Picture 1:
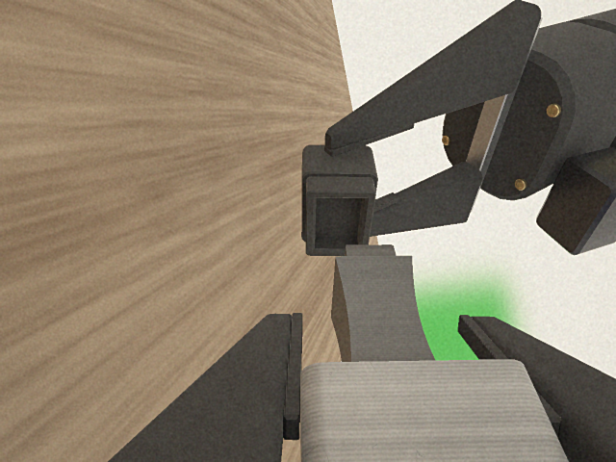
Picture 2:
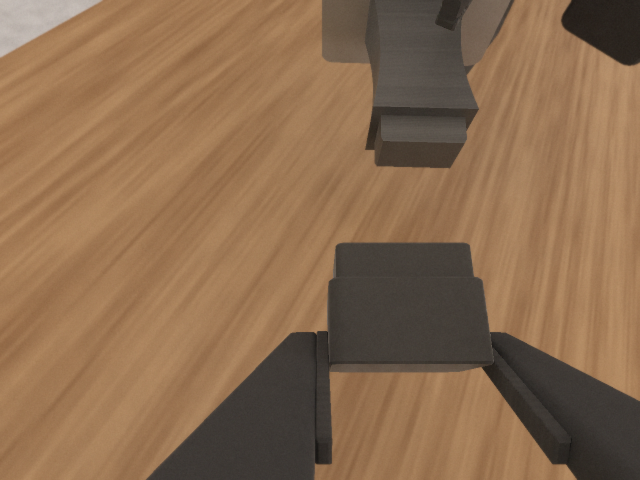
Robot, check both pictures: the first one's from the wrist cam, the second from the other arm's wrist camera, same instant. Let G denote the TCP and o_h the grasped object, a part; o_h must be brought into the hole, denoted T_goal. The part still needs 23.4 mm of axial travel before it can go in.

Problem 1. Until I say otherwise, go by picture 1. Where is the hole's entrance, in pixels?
[338, 226]

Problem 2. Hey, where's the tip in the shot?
[365, 269]

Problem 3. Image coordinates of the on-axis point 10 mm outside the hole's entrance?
[340, 249]

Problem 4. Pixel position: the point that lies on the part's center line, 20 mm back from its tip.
[376, 333]

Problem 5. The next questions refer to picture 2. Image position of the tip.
[418, 155]

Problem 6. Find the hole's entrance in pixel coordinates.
[395, 258]

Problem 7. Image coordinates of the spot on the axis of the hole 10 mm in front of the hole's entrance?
[392, 217]

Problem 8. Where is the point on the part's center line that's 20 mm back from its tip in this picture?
[414, 84]

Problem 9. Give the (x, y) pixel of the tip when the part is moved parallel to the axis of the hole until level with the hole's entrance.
[427, 249]

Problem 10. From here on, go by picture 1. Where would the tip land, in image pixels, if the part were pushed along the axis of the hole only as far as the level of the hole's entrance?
[358, 212]

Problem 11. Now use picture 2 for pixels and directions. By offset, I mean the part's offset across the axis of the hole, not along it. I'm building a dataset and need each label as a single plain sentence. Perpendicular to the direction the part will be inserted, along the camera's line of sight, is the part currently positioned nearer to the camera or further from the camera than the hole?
It is positioned nearer to the camera.

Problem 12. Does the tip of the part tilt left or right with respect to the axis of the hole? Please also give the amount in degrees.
2 degrees left

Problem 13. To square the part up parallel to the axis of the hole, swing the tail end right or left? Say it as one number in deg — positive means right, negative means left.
-2

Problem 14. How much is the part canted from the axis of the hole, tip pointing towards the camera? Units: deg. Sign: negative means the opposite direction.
-1

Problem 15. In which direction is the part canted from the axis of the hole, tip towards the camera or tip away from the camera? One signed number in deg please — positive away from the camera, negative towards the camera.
+1

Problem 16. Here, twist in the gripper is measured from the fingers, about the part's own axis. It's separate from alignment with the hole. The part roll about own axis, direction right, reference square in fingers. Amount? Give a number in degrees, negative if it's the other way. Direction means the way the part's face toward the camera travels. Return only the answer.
0

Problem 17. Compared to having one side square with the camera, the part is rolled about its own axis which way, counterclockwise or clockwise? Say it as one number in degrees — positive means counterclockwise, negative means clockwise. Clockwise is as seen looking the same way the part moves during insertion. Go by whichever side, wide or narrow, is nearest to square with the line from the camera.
+14

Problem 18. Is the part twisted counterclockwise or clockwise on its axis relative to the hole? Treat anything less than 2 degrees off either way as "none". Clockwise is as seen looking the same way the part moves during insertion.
none

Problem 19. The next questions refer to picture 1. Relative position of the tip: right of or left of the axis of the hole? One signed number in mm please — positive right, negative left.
+6

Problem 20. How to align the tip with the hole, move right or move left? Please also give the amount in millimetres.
6 mm left
